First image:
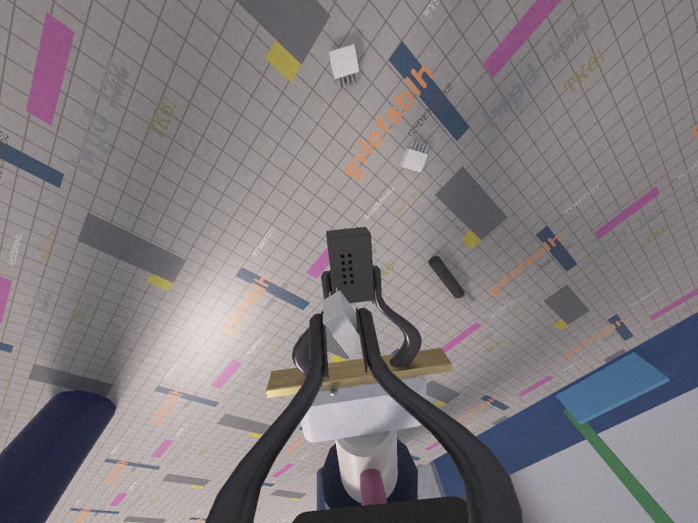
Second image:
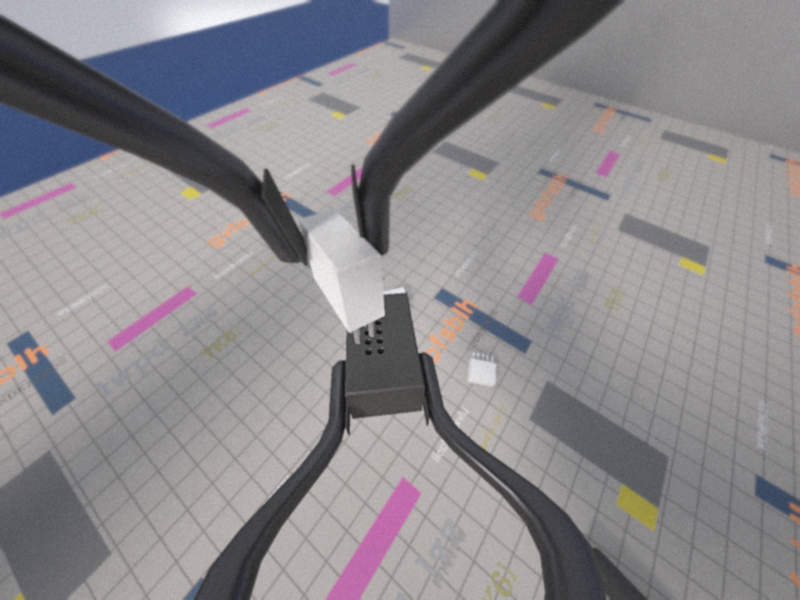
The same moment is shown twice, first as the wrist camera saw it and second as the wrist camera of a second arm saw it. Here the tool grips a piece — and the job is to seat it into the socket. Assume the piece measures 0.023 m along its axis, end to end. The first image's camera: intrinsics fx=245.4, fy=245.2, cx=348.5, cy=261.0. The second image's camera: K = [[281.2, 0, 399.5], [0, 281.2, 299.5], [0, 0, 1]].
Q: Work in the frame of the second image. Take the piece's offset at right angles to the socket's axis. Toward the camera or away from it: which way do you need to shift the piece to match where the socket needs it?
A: Away

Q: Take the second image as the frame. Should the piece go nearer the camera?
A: No

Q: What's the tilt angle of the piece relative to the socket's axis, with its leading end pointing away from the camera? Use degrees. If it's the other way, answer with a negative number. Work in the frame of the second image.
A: 0

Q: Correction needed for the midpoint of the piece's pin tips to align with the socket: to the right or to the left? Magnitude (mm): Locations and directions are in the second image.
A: Right, 5 mm

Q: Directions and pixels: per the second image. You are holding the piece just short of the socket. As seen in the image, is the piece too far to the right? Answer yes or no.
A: No

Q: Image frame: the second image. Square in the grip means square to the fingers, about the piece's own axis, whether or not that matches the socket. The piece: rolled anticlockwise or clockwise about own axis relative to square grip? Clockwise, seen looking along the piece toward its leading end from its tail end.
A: Anticlockwise

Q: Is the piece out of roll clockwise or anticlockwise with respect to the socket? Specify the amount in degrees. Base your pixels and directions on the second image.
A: Anticlockwise, 26°
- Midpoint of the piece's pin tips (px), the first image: (342, 303)
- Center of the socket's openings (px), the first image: (347, 269)
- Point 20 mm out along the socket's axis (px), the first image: (351, 287)
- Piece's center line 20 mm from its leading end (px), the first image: (346, 331)
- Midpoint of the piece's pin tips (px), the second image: (351, 317)
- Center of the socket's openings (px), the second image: (373, 331)
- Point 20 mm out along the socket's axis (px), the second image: (368, 283)
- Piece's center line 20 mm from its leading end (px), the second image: (338, 248)
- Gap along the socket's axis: 17 mm
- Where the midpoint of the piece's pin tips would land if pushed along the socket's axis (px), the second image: (359, 356)
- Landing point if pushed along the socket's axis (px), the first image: (340, 285)

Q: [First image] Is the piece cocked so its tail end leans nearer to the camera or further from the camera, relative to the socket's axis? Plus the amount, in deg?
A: 0°
